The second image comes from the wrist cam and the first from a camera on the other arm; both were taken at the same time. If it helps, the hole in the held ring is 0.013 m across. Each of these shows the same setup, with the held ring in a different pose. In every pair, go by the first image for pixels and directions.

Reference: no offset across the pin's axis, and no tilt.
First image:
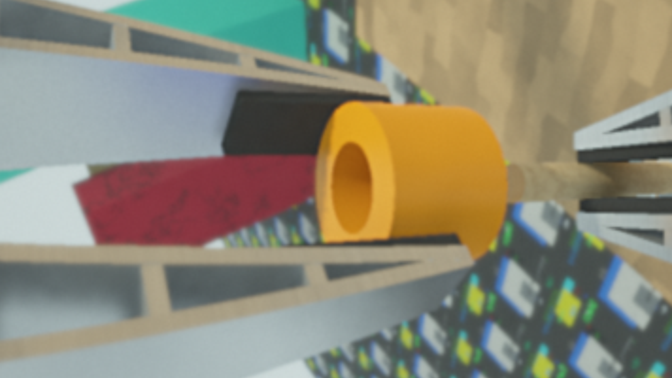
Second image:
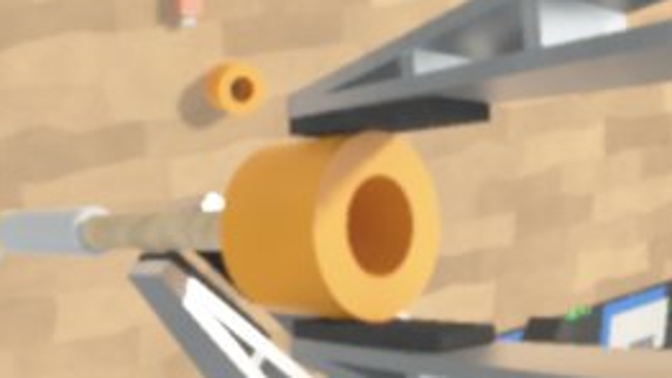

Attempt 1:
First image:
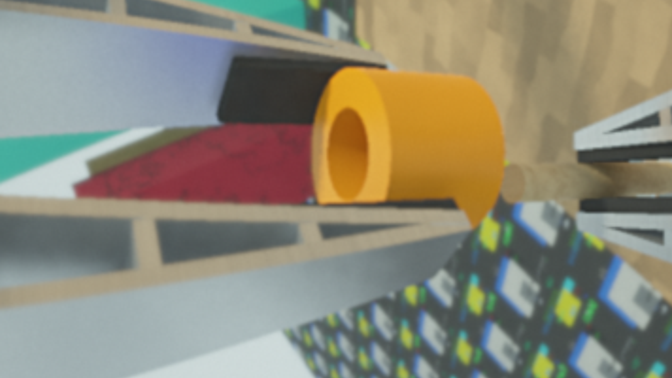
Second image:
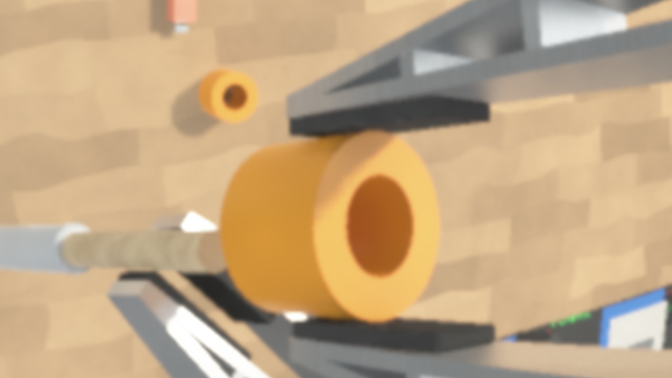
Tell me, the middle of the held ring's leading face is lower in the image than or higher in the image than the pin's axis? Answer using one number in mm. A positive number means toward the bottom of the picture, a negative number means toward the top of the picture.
-4.7

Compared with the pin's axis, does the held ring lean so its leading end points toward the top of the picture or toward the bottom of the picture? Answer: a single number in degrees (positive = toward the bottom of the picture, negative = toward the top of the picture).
0

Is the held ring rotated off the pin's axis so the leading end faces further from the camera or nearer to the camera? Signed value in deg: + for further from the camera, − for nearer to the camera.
0

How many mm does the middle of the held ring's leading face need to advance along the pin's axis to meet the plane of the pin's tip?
11.6 mm

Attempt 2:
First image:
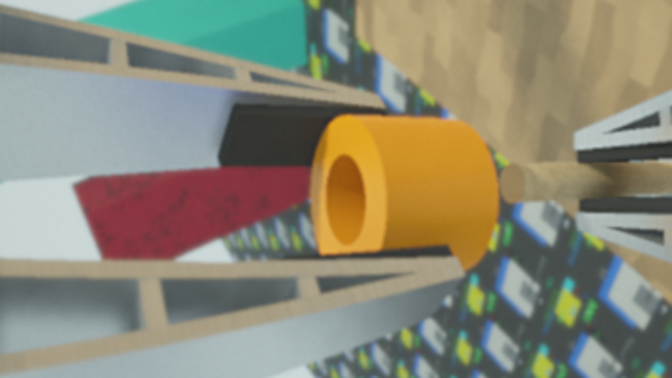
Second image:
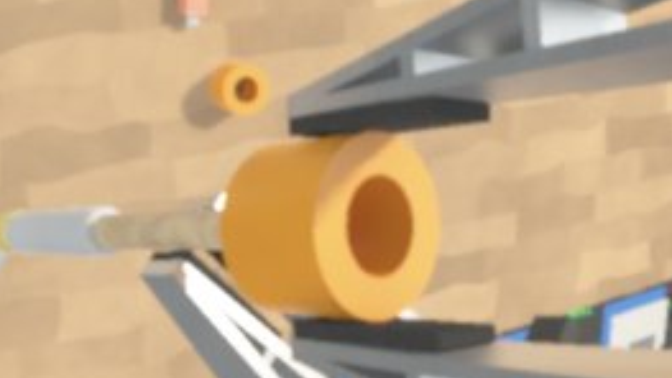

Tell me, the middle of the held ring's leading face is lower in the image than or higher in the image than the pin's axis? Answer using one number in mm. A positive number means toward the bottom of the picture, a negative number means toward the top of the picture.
1.6

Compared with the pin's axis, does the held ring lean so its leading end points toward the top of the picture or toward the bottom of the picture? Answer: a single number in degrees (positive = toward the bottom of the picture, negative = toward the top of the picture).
0

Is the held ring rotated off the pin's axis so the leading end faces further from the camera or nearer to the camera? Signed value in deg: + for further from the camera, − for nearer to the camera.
0

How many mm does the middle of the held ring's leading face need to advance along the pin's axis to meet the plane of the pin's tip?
10.7 mm

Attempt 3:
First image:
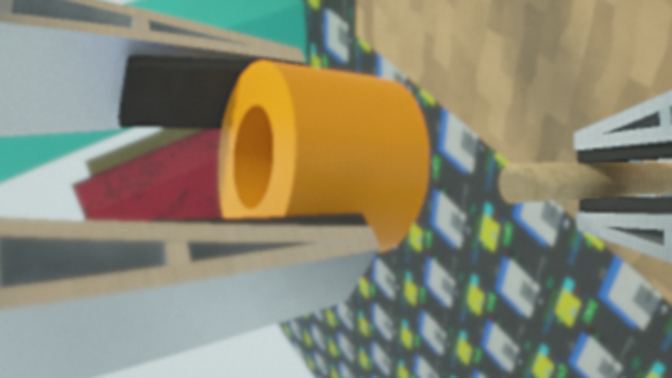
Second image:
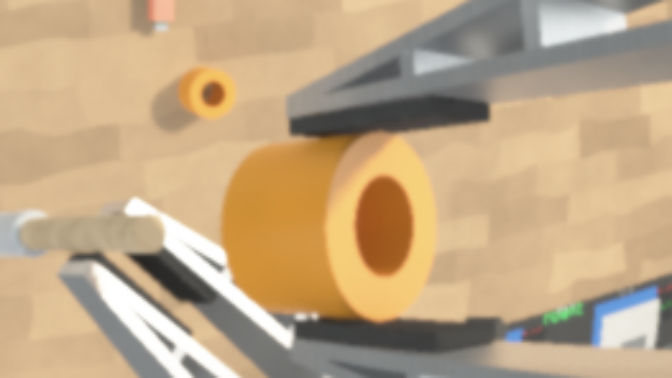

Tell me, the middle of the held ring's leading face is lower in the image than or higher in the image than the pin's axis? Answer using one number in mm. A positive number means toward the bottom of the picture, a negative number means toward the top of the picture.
-3.0

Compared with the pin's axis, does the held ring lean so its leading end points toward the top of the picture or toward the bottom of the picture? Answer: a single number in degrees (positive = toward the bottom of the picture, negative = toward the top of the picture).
3

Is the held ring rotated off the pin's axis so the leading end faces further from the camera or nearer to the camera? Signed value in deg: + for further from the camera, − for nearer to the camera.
5

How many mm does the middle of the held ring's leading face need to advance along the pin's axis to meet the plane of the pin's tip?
26.6 mm
